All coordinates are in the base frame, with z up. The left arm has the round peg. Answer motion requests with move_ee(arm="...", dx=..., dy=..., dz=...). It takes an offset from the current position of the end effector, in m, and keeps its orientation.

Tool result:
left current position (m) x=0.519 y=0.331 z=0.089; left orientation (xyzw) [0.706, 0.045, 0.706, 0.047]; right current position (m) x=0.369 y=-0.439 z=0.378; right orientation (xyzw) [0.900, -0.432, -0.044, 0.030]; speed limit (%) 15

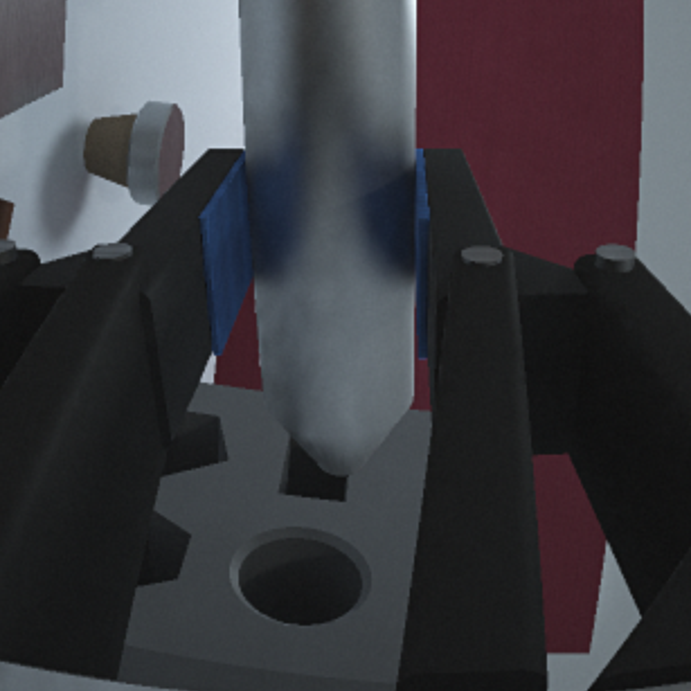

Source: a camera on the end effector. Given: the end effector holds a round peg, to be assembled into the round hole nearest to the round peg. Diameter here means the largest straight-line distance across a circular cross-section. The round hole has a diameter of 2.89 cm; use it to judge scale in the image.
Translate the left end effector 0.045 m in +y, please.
move_ee(arm="left", dx=0.000, dy=0.045, dz=0.000)
